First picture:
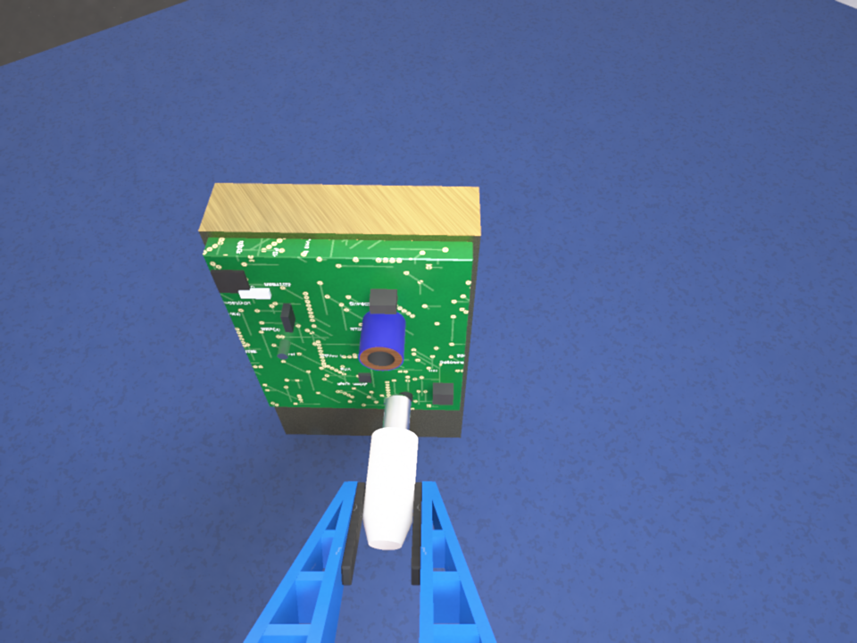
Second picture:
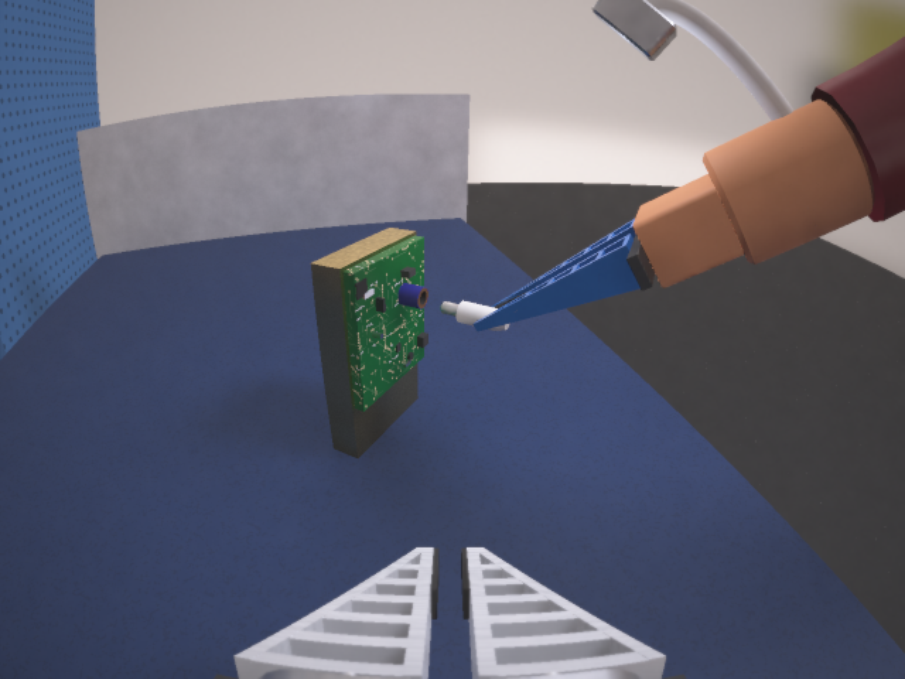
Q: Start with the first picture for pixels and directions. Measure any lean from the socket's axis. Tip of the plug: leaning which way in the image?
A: Right
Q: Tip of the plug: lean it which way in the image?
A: Left
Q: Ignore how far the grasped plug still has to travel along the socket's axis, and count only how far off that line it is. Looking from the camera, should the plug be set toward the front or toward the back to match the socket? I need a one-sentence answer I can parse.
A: It should be set toward the front.
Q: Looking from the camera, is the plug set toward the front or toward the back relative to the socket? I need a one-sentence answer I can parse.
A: It is set toward the back.
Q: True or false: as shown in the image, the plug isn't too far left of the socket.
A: True
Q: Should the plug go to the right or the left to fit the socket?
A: It should go to the left.
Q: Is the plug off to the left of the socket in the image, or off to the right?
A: It's off to the right.
